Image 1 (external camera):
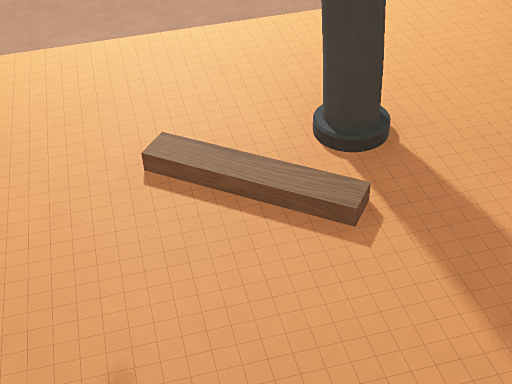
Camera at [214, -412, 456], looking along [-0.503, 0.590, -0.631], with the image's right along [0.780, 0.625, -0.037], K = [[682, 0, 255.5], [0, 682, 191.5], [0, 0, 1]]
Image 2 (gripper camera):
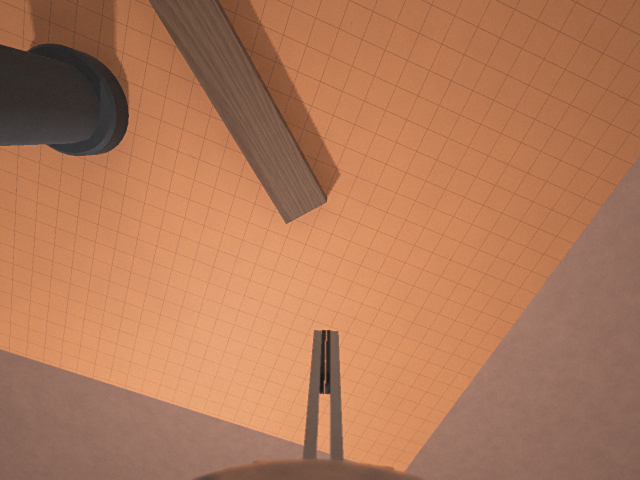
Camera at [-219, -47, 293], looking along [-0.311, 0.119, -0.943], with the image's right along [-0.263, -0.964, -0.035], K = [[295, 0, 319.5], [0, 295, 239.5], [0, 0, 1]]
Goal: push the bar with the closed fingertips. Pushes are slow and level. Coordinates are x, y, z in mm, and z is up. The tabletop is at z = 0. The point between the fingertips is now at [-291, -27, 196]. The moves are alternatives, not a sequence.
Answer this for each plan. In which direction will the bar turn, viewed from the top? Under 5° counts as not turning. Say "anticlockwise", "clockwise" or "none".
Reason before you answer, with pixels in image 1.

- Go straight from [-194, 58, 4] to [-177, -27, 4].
Center of mass: [252, 175]
Path: [249, 154] to [210, 198]
Looking along the push, its line passes 26 mm right of the center of mass.
Pushing on the right turns it counterclockwise.
Answer: anticlockwise

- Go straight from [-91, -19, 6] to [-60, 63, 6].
Center of mass: [252, 175]
Path: [280, 226] to [352, 195]
Looking along the push, its line passes 79 mm right of the center of mass.
Pushing on the right turns it counterclockwise.
Answer: anticlockwise

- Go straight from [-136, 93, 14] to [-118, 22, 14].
Center of mass: [252, 175]
Path: [309, 150] to [283, 188]
Looking along the push, its line passes 40 mm left of the center of mass.
Pushing on the left turns it clockwise.
Answer: clockwise

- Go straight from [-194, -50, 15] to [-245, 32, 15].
Center of mass: [252, 175]
Path: [181, 195] to [198, 141]
Looking along the push, its line passes 67 mm left of the center of mass.
Pushing on the left turns it clockwise.
Answer: clockwise

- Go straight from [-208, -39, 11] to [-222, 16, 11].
Center of mass: [252, 175]
Path: [179, 188] to [205, 158]
Looking along the push, its line passes 62 mm left of the center of mass.
Pushing on the left turns it clockwise.
Answer: clockwise

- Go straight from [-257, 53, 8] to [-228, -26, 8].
Center of mass: [252, 175]
Path: [204, 135] to [175, 178]
Looking along the push, its line passes 80 mm right of the center of mass.
Pushing on the right turns it counterclockwise.
Answer: anticlockwise

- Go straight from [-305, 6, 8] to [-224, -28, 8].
Center of mass: [252, 175]
Path: [146, 140] to [176, 180]
Looking along the push, its line passes 70 mm right of the center of mass.
Pushing on the right turns it counterclockwise.
Answer: anticlockwise

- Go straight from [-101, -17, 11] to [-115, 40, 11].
Center of mass: [252, 175]
Path: [273, 217] to [295, 183]
Looking along the push, its line passes 47 mm right of the center of mass.
Pushing on the right turns it counterclockwise.
Answer: anticlockwise
